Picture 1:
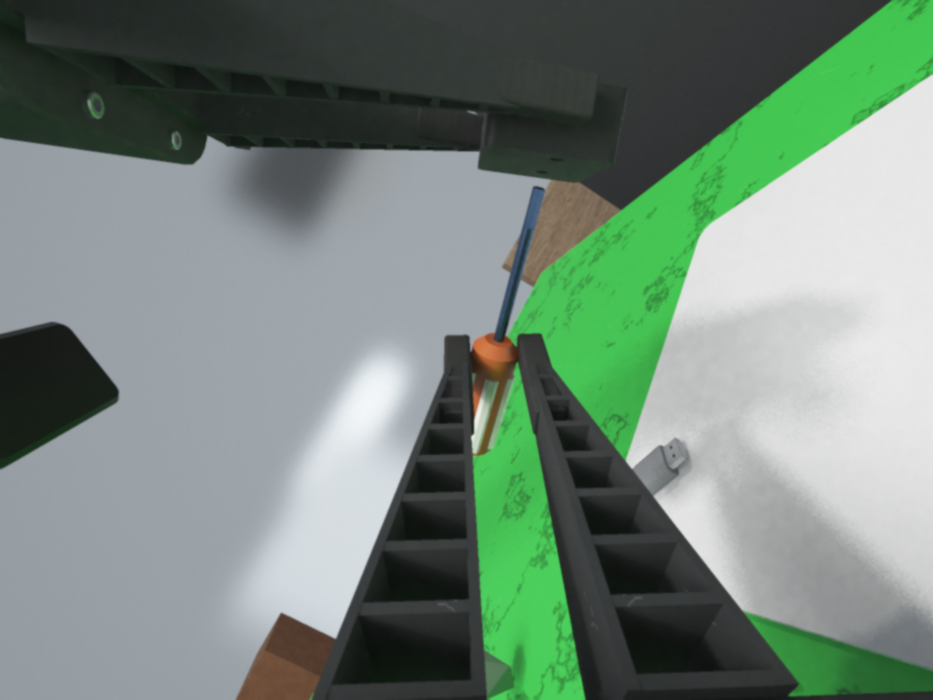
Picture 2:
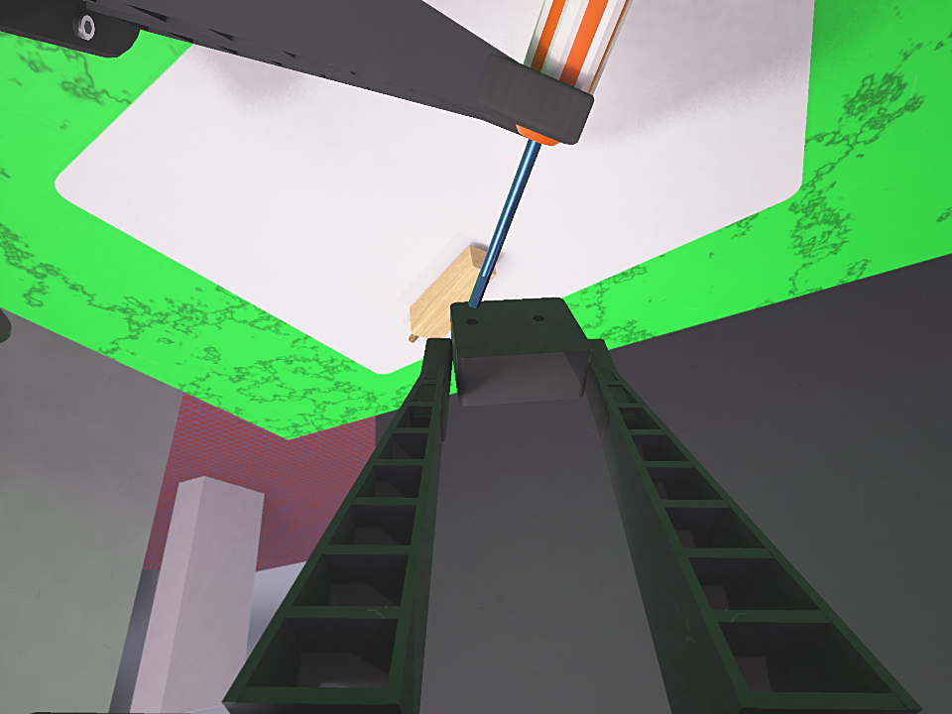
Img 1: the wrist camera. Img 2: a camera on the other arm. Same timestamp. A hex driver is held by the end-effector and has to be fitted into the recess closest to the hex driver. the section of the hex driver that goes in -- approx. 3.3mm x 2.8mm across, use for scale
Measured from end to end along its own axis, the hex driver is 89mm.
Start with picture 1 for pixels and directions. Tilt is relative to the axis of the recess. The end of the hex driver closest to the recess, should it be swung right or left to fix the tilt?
It should be swung left.
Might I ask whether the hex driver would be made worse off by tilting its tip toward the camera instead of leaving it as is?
Yes
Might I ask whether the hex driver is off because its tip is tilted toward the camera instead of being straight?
Yes
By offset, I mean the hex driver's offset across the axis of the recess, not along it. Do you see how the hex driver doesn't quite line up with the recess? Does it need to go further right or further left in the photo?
It needs to go further right.
